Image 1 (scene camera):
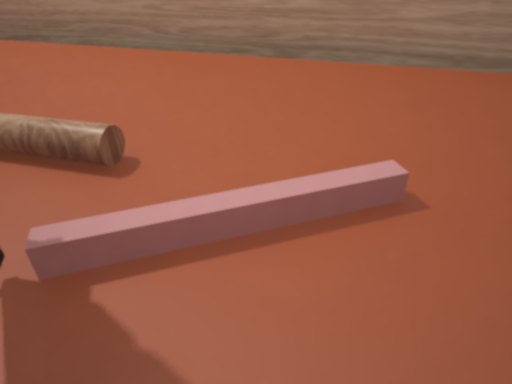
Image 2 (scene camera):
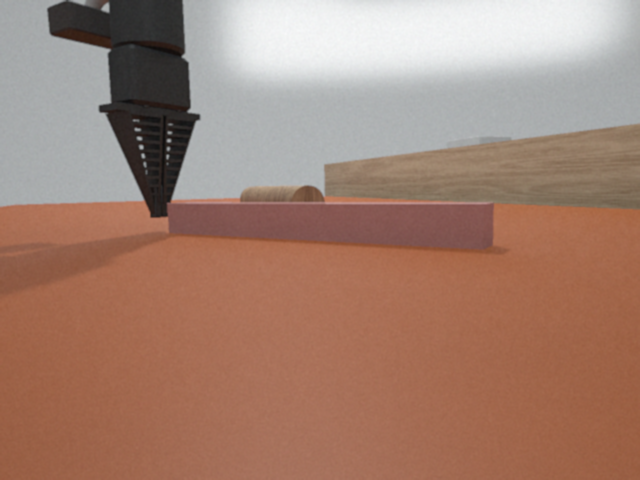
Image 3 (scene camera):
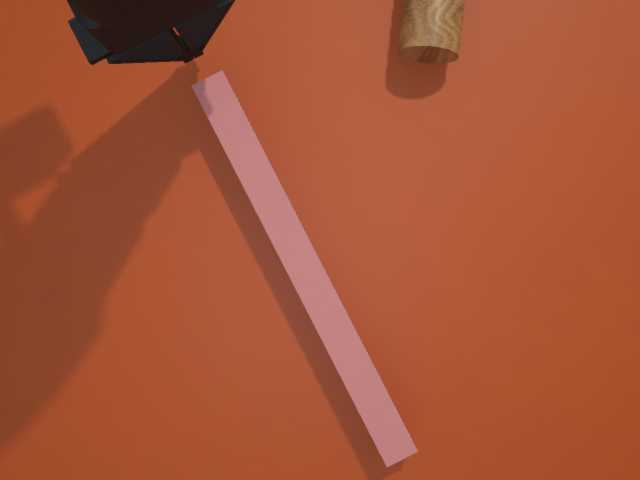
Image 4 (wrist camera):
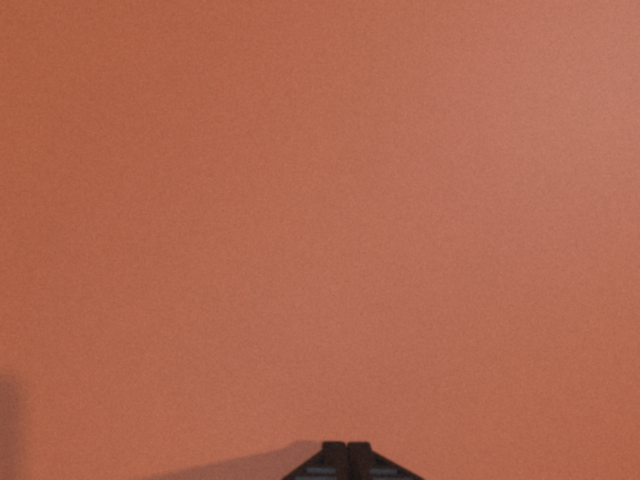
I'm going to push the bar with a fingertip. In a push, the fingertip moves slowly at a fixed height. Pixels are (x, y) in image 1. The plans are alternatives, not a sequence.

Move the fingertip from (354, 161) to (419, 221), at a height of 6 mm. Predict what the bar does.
It slides, and turns clockwise by about 20° (seen from above).

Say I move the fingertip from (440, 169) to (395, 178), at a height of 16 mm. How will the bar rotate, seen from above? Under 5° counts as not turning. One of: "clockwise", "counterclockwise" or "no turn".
no turn

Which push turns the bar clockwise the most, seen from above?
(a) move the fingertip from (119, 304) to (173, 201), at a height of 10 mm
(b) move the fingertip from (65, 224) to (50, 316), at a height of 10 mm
(a)
